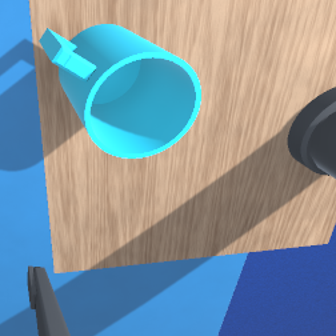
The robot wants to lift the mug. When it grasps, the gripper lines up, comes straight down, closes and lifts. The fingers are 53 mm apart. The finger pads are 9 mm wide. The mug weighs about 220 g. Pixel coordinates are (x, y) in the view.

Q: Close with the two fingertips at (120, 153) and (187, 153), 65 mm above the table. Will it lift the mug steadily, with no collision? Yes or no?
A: No
